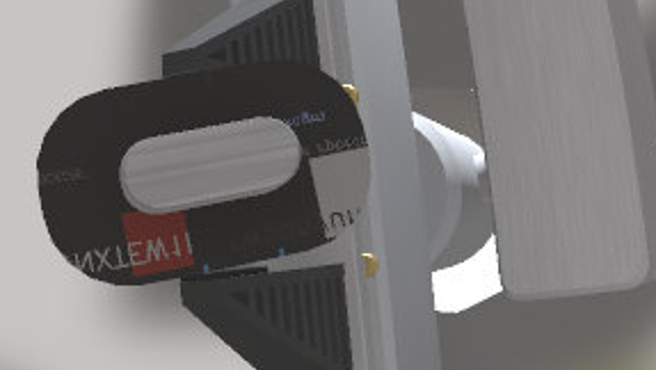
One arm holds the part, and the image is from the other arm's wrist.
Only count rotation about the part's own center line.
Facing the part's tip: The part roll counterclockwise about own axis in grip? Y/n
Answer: Yes
